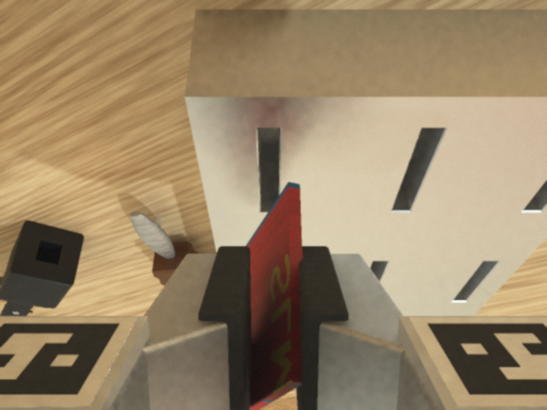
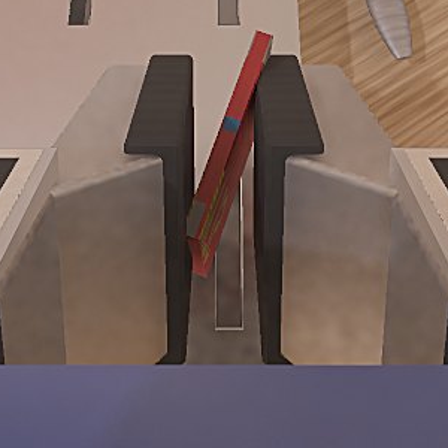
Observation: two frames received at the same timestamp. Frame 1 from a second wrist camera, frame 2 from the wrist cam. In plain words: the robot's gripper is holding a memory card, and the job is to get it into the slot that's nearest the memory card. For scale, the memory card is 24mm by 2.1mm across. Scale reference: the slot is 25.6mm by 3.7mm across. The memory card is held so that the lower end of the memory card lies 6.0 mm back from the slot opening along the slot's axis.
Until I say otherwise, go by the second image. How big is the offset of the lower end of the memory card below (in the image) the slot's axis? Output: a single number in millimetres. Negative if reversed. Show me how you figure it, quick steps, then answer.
Leading end at [228, 193], slot at [228, 235]
Gap along the axis ≈ 6.0 mm
Pushed straight in, it lands at [228, 201]
Its miss has a component of 33.1 px toward the top of the picture
Scale that way ≈ 6.71 px/mm
Offset = 33.1 / 6.71 = 4.9 mm
Answer: -4.9
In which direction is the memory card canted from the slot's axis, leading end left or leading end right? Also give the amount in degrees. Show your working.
Leading end at [228, 193]
30 mm back along its center line: [229, 133]
If it were straight, that would be at [229, 133]
The difference has a component of 0.0 px left
At about 9.15 px/mm, that's 0.0 / 9.15 = 0.0 mm
Its back end leans asin(0.0 / 30) = 0° that way
Answer: 0°
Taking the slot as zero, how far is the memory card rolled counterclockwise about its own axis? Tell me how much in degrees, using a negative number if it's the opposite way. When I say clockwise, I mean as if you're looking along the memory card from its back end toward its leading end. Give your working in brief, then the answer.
Across its leading end, its midline runs from [221, 191] to [235, 195]
Matched to the slot, that would run from [221, 193] to [235, 193]
So it's rolled about 20° clockwise
Answer: -20
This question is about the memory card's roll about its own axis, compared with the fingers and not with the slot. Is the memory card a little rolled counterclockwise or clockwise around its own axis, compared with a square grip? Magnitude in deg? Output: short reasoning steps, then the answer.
Across its leading end, its midline runs from [221, 191] to [235, 195]
Square in the fingers, that would run from [221, 193] to [235, 193]
So it's rolled about 20° clockwise
Answer: clockwise, 20°
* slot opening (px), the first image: [269, 175]
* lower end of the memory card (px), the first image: [270, 217]
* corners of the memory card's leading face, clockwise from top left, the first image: [288, 180], [300, 183], [255, 246], [245, 245]
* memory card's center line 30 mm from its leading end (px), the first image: [269, 386]
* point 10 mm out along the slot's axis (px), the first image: [269, 222]
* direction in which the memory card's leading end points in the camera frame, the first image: [0.00, -0.85, 0.53]
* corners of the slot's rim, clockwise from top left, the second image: [217, 152], [240, 152], [242, 328], [216, 328]
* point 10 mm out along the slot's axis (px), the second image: [229, 223]
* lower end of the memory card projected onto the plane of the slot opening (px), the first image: [270, 190]
